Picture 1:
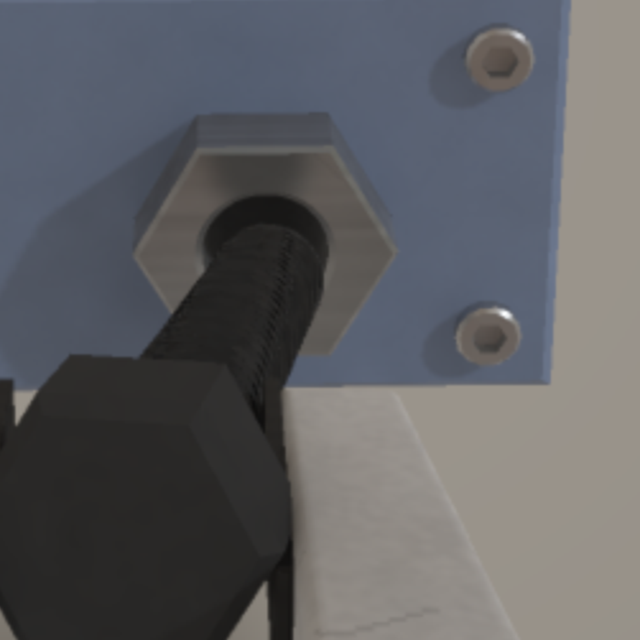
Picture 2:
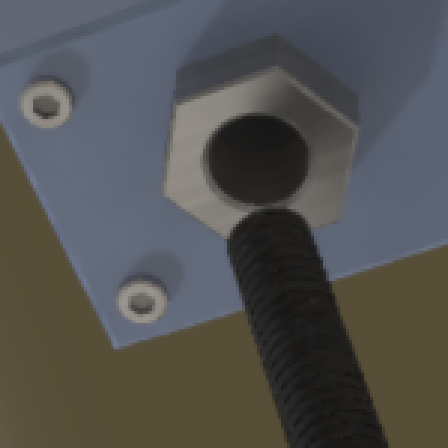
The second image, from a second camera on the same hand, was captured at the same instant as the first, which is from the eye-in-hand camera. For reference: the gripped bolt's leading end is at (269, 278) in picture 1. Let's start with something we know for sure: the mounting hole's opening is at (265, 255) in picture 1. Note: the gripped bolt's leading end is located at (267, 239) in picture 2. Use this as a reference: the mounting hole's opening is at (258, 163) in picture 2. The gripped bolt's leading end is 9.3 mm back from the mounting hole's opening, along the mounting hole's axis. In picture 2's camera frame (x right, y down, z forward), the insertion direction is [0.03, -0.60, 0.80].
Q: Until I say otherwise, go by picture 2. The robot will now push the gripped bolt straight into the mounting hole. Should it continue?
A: No. Tilt the gripped bolt's back end 14 degrees left and 9 degrees to the near side, pivoting on its tip. Shift the gripped bolt 1.1 mm left and 2.5 mm to the near side. Then push it straight in.
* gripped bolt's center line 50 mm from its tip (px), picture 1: (125, 525)
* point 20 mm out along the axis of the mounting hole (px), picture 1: (275, 391)
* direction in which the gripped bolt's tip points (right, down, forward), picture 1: [0.16, -0.10, 0.98]
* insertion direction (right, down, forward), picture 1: [0.00, -0.34, 0.94]
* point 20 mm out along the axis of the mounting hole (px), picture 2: (253, 275)
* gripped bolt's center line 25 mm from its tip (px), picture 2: (332, 430)
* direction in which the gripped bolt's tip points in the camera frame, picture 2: [-0.21, -0.71, 0.67]
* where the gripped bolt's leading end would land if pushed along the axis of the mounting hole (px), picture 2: (269, 188)
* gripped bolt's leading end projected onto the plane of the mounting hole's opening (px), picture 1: (265, 221)
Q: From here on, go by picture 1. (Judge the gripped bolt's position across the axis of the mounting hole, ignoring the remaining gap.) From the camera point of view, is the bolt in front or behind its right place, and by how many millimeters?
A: In front, 2.8 mm
